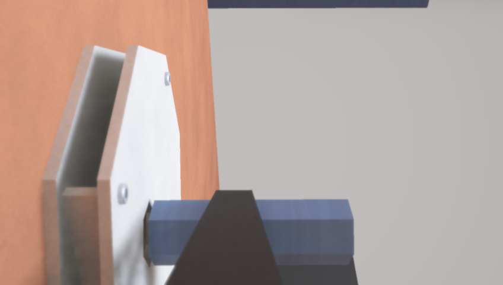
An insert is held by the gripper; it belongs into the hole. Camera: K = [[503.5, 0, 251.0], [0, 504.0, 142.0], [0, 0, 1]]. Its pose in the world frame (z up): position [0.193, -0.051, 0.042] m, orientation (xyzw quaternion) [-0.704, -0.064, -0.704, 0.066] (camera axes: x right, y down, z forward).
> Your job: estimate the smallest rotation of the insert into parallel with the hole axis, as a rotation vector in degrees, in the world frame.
[0, 0, 0]

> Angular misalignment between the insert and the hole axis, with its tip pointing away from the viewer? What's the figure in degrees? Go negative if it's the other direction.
0

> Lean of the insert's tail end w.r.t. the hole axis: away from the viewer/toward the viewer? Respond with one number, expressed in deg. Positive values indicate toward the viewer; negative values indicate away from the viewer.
0

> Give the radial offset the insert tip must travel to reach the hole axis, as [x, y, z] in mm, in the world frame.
[0.1, 0.0, 0.0]

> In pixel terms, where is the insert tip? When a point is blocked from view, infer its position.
(154, 232)

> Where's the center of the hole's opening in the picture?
(149, 232)

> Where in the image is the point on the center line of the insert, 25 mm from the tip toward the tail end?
(244, 232)

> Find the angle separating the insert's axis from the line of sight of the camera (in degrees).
79

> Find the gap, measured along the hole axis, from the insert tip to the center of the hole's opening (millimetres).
1.2

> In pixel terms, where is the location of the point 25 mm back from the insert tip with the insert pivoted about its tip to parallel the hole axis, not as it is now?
(244, 232)

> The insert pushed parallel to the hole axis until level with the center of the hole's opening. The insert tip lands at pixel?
(149, 232)
